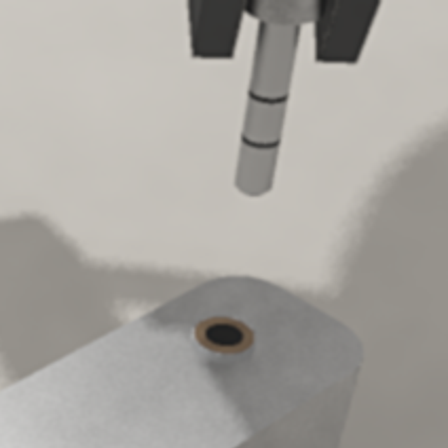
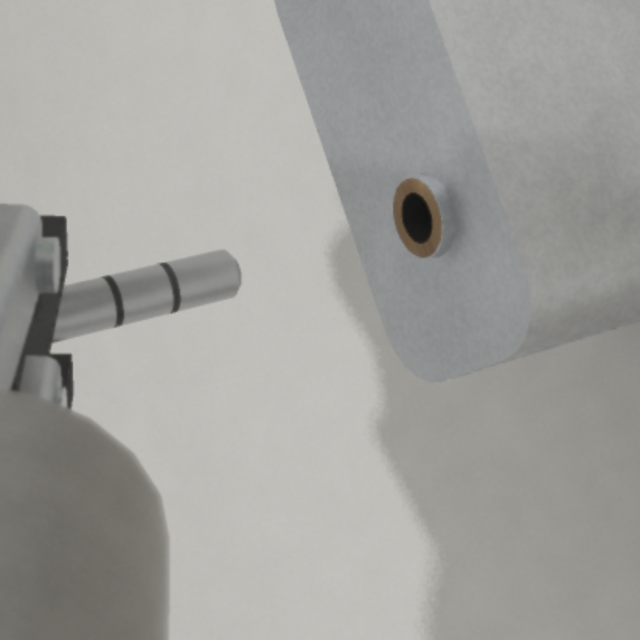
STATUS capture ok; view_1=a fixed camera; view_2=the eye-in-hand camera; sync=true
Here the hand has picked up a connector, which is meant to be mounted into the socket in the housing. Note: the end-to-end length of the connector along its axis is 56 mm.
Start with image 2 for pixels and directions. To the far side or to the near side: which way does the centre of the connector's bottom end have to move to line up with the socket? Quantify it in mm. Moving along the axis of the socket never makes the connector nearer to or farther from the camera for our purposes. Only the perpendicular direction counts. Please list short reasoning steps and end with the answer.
Image 2: leading end at [233, 272], socket at [416, 218]
Image 1: leading end at [252, 189], socket at [224, 335]
Let g be the gap along the axis, d the offset away from image 2's camera, and s the offset downward in image 2
s ≈ 1.3 mm
In image 2 it looks 23.7 mm out along the axis: 0.83 g + 0.56 d = 23.7
In image 1 it looks 24.1 mm out along the axis: 0.81 g - 0.44 d + 0.4 s = 24.1
Solving: g = 28.9 mm, d = -0.5 mm
Answer: 0.5 mm to the far side

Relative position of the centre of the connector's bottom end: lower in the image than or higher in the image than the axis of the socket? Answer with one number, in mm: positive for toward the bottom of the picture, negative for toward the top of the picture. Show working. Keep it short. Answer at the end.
Leading end at [233, 272], socket at [416, 218]
Gap along the axis ≈ 29.0 mm
Pushed straight in, it lands at [420, 226]
Its miss has a component of 9.4 px toward the bottom of the picture
Scale that way ≈ 7.34 px/mm
Offset = 9.4 / 7.34 = 1.3 mm
Answer: +1.3

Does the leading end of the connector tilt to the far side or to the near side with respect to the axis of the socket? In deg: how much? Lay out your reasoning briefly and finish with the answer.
Leading end at [233, 272]
20 mm back along its center line: [86, 307]
If it were straight, that would be at [86, 307]
The difference has a component of 0.0 px to the far side
At about 2.63 px/mm, that's 0.0 / 2.63 = 0.0 mm
Its back end leans asin(0.0 / 20) = 0° that way
Answer: 0°
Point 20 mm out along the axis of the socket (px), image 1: [239, 239]
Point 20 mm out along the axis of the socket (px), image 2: [290, 247]
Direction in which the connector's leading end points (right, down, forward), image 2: [0.89, -0.22, 0.41]
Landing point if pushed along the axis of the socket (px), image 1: [228, 331]
